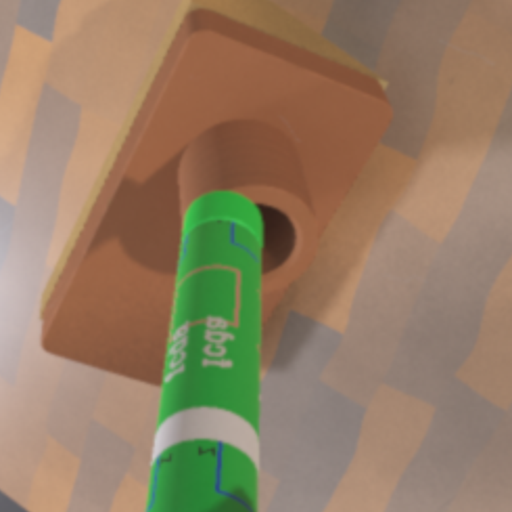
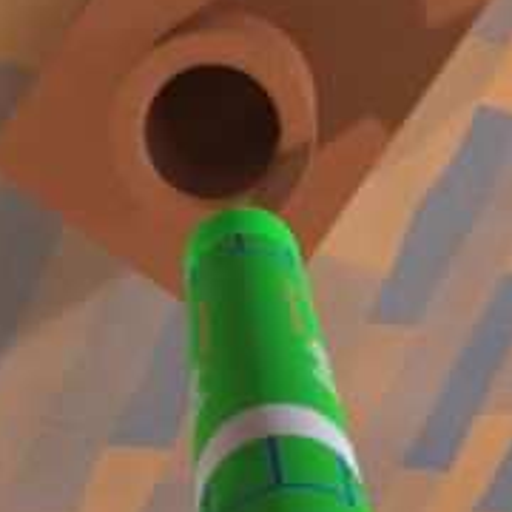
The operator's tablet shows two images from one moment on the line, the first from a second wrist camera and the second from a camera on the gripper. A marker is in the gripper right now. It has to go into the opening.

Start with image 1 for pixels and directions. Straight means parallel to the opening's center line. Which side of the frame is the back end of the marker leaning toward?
Left
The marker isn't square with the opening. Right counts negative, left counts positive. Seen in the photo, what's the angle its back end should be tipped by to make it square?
-6°
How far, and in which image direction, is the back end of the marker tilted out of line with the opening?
6° to the left
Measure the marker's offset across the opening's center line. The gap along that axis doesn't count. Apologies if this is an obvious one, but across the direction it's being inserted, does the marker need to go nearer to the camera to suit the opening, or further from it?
further
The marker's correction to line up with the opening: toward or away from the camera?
Away
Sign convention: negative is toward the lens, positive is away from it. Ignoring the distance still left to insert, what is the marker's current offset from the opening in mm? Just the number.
-13
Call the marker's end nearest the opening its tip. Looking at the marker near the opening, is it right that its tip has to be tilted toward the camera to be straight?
Yes
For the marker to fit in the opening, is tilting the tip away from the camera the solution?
No
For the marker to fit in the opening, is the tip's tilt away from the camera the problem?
Yes
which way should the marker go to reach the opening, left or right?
right
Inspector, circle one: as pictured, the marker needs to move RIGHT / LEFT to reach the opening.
Right
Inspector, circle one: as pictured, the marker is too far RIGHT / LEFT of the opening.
Left
